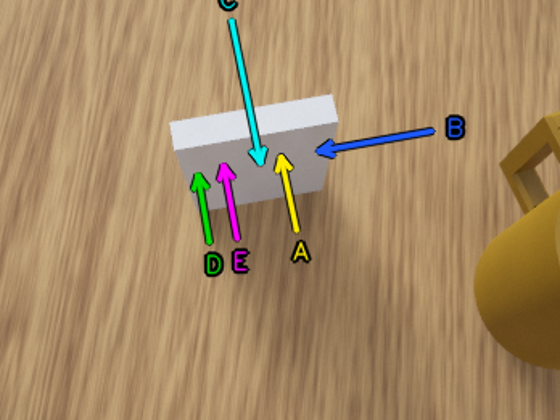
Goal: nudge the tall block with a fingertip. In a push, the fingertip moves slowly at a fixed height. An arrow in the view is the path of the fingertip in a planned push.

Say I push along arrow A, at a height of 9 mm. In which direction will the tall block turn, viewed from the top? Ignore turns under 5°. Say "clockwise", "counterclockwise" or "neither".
counterclockwise
